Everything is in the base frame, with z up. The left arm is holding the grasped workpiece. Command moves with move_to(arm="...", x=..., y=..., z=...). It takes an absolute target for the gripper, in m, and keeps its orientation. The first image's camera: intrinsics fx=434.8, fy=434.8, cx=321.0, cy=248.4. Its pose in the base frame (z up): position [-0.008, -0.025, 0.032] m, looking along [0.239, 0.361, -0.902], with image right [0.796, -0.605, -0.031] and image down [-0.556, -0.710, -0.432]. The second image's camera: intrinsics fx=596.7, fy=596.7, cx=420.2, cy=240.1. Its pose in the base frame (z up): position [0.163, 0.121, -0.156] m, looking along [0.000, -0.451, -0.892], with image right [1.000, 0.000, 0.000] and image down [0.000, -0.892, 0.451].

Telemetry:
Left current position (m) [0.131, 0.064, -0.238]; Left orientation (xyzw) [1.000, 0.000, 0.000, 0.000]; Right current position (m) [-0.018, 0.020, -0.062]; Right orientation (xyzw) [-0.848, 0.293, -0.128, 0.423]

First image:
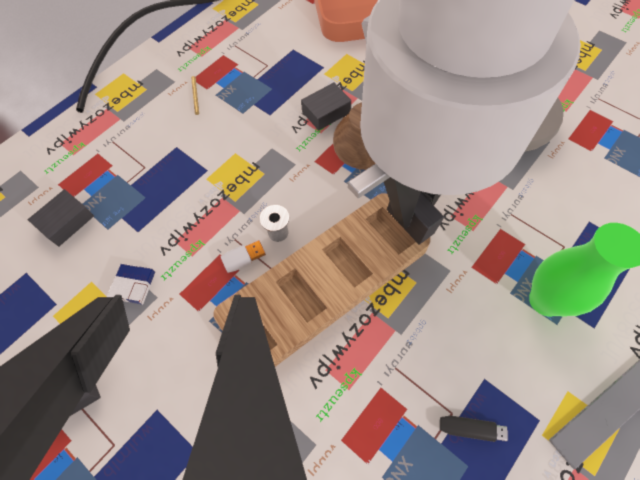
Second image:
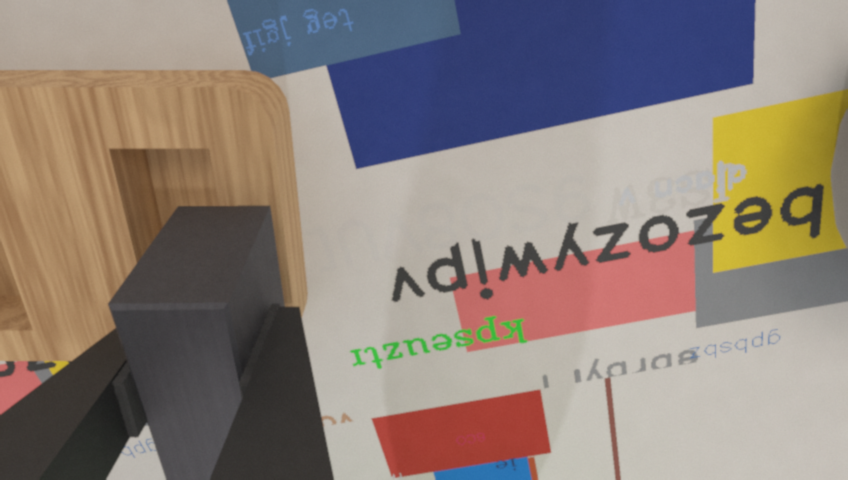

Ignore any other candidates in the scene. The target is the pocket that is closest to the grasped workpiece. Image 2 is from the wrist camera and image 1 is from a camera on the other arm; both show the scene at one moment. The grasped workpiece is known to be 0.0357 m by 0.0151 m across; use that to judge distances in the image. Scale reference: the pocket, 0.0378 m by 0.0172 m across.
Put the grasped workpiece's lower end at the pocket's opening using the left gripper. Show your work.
Now at [0.131, 0.064, -0.238]
Move by [-0.013, 0.006, -0.007]
x: 0.131 - 0.013 = 0.118
y: 0.064 + 0.006 = 0.070
z: -0.238 - 0.007 = -0.245
So: move_to(arm="left", x=0.118, y=0.070, z=-0.245)
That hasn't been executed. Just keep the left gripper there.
move_to(arm="left", x=0.131, y=0.064, z=-0.238)
